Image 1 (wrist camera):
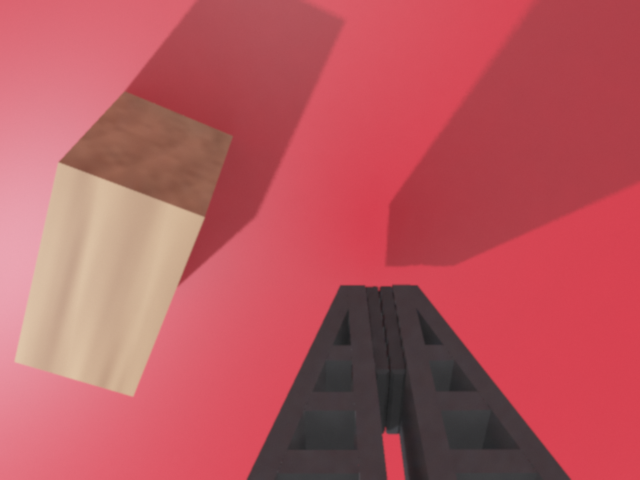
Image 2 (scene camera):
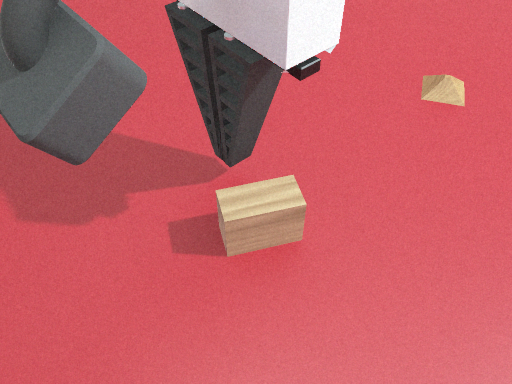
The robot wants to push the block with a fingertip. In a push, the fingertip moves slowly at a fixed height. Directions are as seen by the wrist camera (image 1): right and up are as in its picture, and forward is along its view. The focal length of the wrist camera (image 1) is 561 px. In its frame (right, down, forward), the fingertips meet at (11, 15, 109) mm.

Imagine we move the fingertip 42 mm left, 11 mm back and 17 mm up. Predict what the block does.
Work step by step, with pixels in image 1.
The push goes from (376, 316) to (146, 229).
In image 1, it goes mostly left.
The center of mass is at (128, 243).
The push's line passes above the center of mass.
Pushing left, above the center of mass, turns it counterclockwise.
Answer: It slides, and turns counterclockwise by about 25° (seen from above).

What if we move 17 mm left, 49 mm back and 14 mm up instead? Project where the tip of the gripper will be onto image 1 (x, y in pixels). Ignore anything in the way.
(267, 252)

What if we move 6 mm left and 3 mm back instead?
(348, 318)
